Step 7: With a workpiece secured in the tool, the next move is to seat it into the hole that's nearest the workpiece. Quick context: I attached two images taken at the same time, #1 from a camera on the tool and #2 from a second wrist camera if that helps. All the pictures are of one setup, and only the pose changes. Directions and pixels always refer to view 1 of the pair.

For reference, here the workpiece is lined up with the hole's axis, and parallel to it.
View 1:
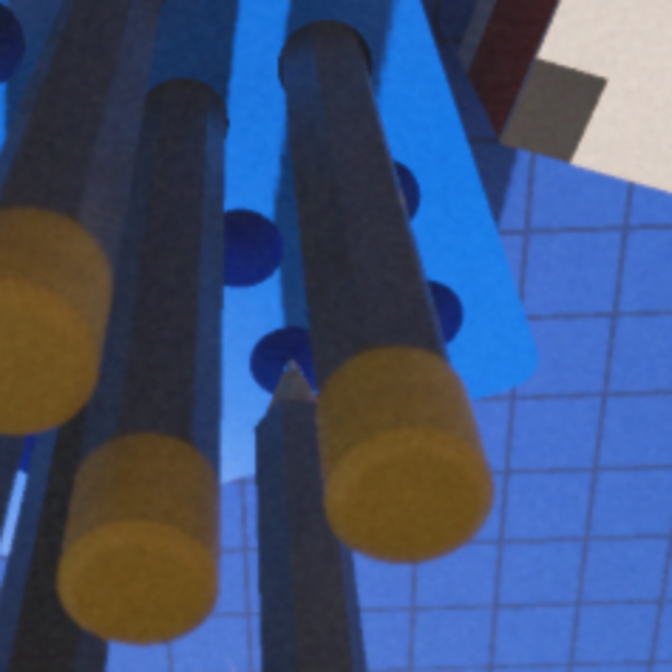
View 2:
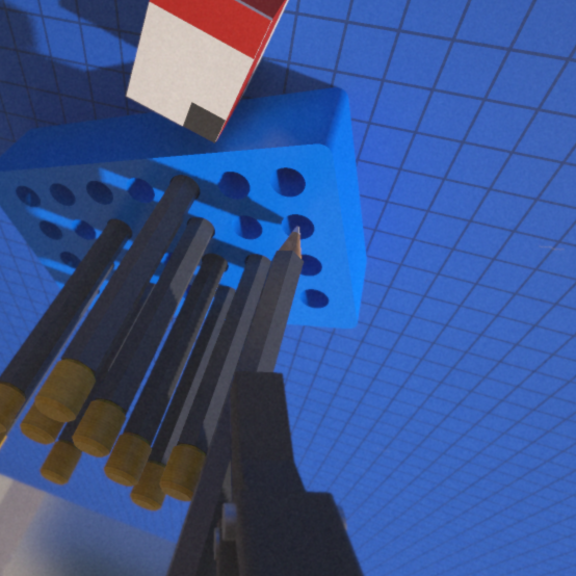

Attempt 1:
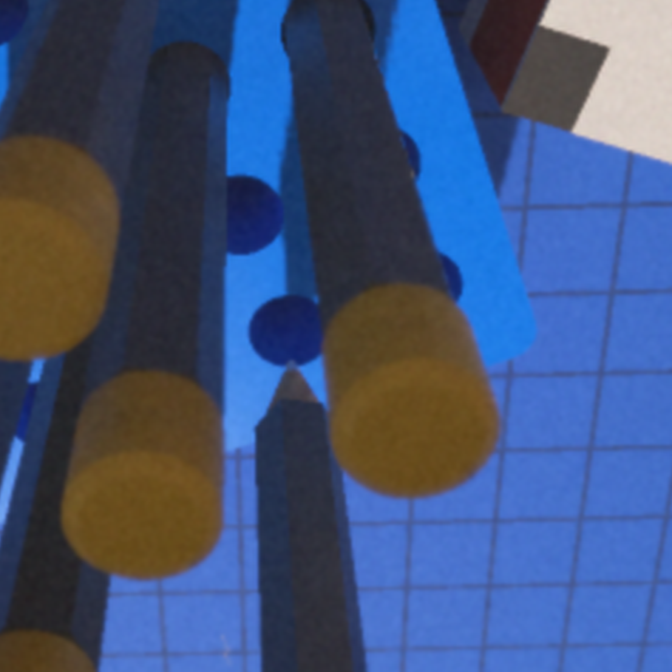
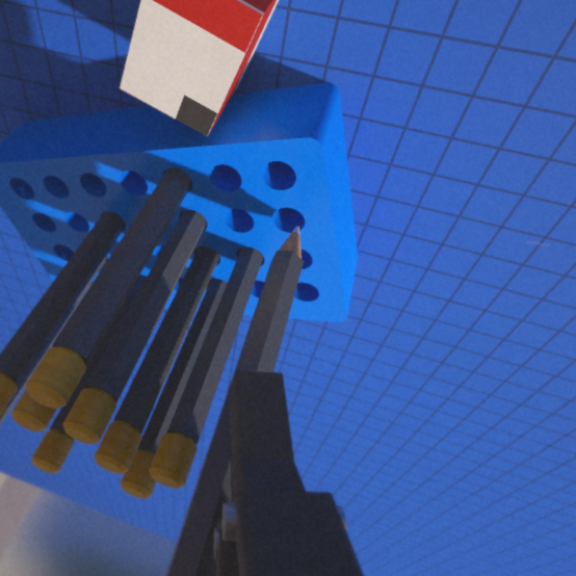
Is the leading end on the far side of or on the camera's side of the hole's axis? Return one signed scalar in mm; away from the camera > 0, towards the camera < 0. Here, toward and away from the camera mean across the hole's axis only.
3.2
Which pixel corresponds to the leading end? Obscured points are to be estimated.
(291,363)
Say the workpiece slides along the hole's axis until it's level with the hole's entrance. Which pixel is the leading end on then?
(290,354)

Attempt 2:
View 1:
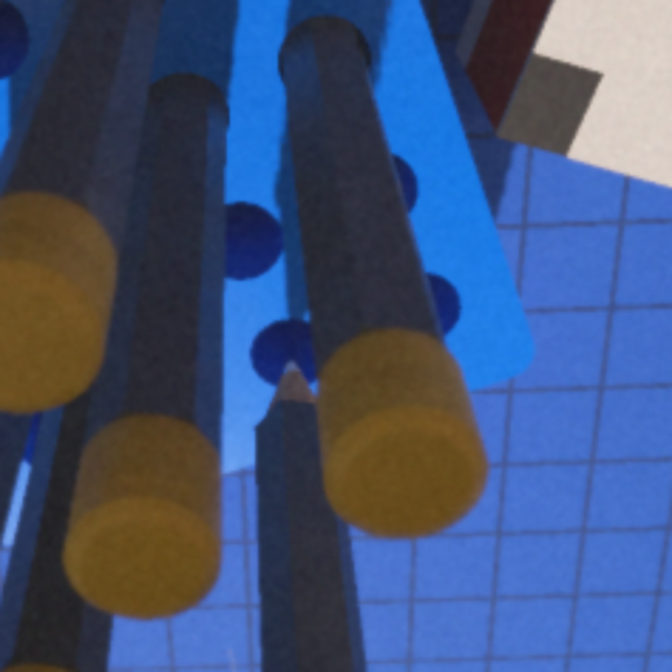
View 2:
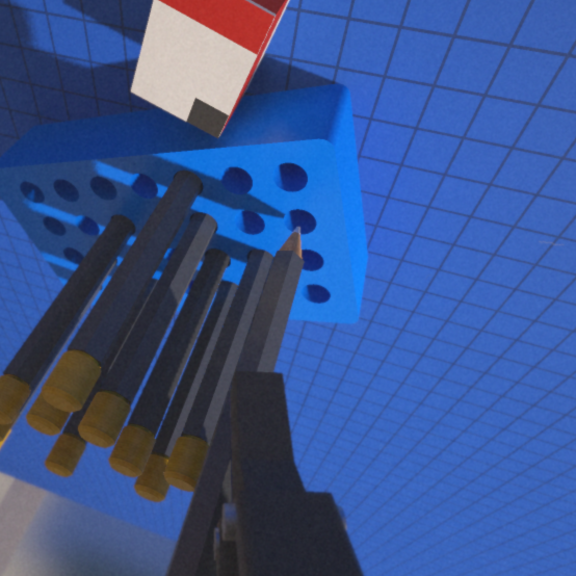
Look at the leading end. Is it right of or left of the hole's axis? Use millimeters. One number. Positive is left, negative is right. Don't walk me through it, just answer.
0.1
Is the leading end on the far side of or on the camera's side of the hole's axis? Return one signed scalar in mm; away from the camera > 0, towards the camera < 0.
0.0
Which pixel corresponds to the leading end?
(291,364)
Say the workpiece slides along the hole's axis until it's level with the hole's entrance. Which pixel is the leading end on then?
(290,354)

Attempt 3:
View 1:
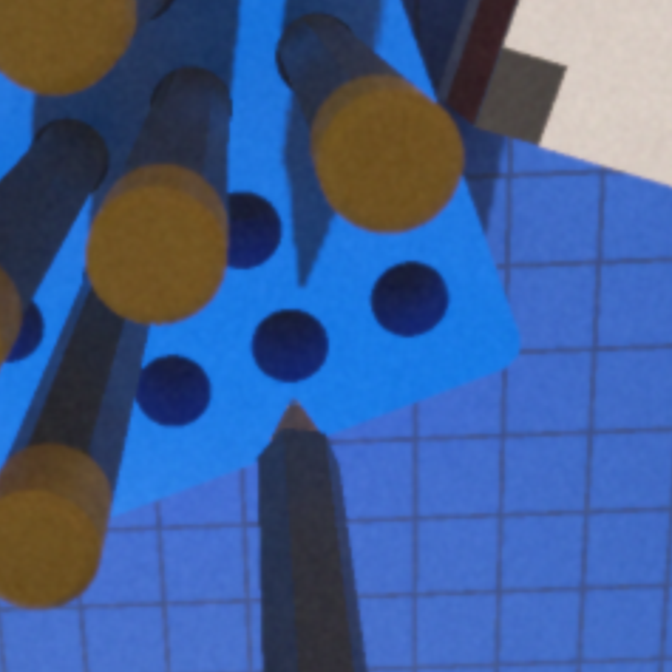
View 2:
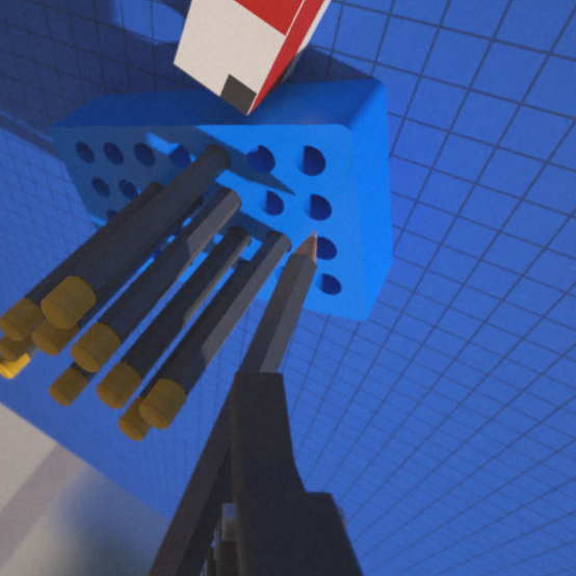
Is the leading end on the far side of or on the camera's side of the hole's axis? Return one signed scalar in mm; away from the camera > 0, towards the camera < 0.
3.8
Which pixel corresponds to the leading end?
(293,401)
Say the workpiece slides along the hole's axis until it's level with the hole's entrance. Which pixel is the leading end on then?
(290,373)

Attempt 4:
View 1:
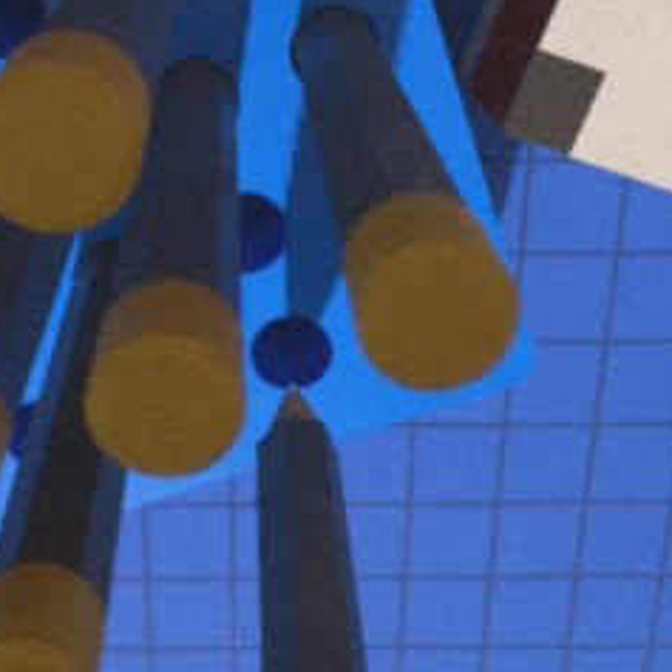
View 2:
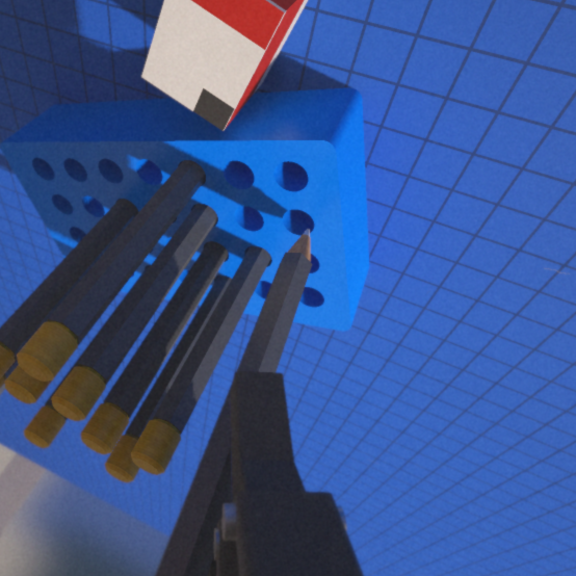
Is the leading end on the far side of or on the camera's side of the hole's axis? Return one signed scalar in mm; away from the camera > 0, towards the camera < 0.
3.7
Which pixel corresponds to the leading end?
(292,386)
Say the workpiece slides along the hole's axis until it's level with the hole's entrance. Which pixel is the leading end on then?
(291,380)

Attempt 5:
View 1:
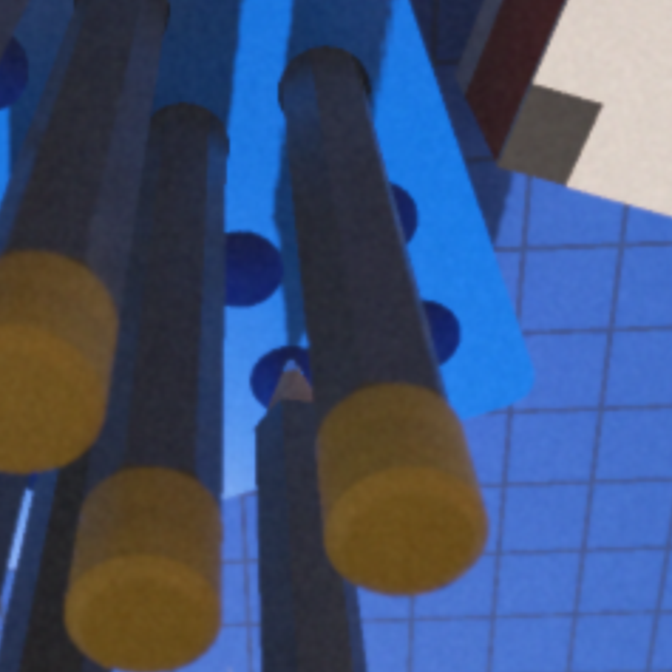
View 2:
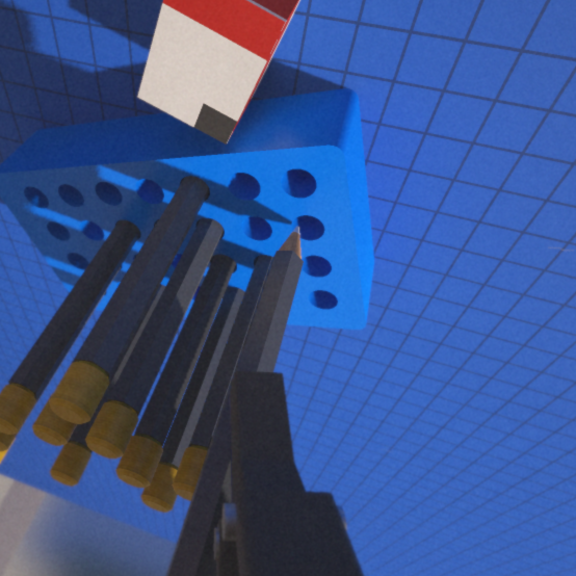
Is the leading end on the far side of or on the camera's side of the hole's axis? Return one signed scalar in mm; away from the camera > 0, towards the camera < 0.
-3.0
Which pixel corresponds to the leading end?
(291,363)
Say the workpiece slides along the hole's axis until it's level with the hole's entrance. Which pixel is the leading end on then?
(290,360)
